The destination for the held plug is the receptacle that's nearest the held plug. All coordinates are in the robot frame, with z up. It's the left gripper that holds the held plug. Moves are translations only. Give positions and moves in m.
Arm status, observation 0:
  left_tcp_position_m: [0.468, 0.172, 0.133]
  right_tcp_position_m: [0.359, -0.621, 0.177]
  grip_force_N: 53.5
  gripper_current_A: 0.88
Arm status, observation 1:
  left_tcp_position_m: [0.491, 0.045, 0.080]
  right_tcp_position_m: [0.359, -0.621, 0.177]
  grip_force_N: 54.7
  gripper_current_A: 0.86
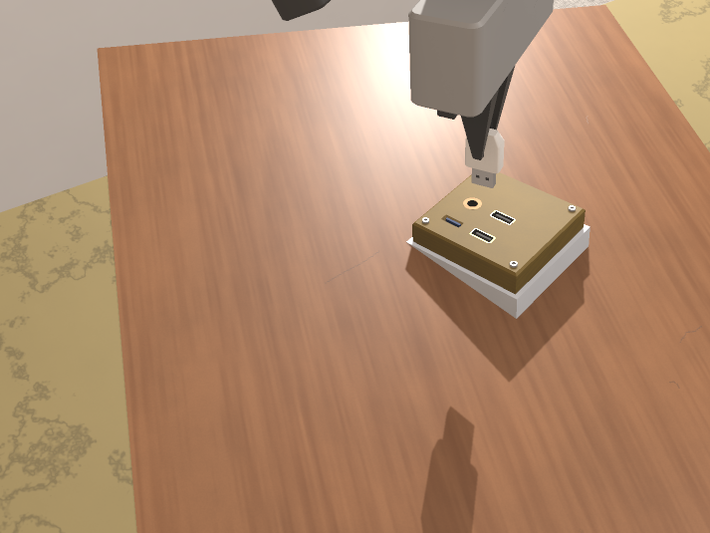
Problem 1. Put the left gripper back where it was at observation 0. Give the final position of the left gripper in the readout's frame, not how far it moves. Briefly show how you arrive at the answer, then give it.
Now at [0.491, 0.045, 0.080]
Move by [-0.023, 0.127, 0.053]
x: 0.491 - 0.023 = 0.468
y: 0.045 + 0.127 = 0.172
z: 0.080 + 0.053 = 0.133
Answer: [0.468, 0.172, 0.133]

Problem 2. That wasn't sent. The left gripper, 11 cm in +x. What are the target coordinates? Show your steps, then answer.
Now at [0.491, 0.045, 0.080]
Move by [0.110, 0.000, 0.000]
x: 0.491 + 0.110 = 0.601
y: 0.045 + 0.000 = 0.045
z: 0.080 + 0.000 = 0.080
Answer: [0.601, 0.045, 0.080]
